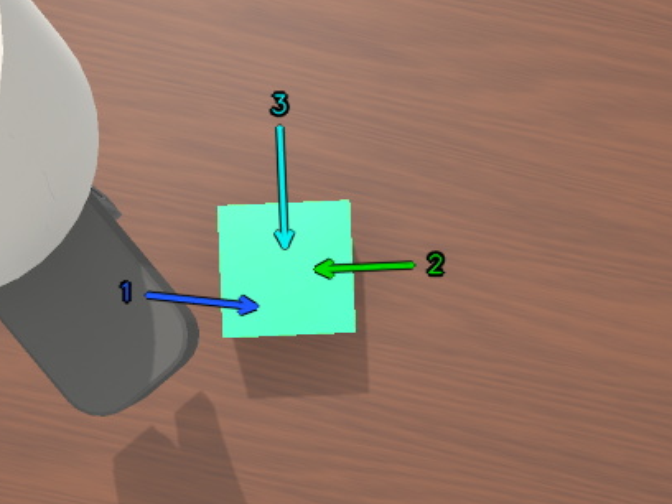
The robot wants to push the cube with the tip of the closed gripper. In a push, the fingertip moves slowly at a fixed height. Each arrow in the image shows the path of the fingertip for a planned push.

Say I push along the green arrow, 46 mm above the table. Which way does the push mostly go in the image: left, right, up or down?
left

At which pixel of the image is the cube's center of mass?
[286, 272]

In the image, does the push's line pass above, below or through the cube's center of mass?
Through it

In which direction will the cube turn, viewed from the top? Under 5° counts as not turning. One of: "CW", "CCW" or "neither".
neither
